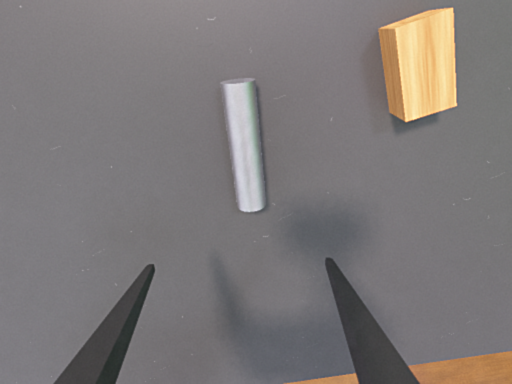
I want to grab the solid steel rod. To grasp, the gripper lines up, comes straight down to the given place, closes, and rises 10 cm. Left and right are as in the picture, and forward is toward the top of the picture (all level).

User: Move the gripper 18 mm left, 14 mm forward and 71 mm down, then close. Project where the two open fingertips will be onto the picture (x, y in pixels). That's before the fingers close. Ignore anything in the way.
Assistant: (153, 179) and (277, 174)

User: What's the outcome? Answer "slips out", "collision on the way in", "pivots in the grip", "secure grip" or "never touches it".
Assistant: secure grip
